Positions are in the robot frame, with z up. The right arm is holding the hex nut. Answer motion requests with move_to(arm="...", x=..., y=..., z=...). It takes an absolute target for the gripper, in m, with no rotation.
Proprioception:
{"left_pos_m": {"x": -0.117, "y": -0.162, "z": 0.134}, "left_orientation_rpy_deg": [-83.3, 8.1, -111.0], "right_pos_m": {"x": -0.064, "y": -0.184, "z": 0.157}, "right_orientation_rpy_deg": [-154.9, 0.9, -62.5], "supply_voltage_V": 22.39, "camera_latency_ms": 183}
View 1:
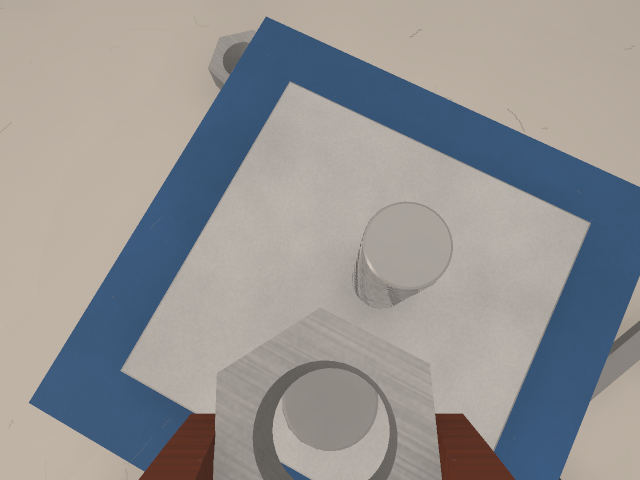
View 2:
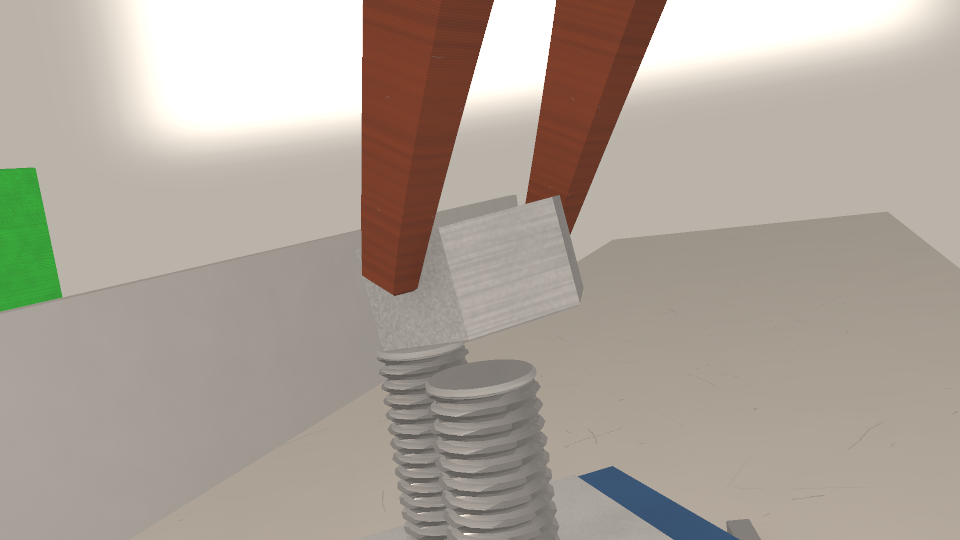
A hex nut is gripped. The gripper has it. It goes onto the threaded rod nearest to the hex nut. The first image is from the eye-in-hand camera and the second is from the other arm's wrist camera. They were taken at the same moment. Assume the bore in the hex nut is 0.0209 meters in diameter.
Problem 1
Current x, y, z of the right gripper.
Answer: {"x": -0.064, "y": -0.184, "z": 0.157}

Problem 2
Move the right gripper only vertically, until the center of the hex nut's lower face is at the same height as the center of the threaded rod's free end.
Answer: move_to(arm="right", x=-0.064, y=-0.184, z=0.147)

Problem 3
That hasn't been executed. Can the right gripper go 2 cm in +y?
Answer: move_to(arm="right", x=-0.064, y=-0.164, z=0.157)
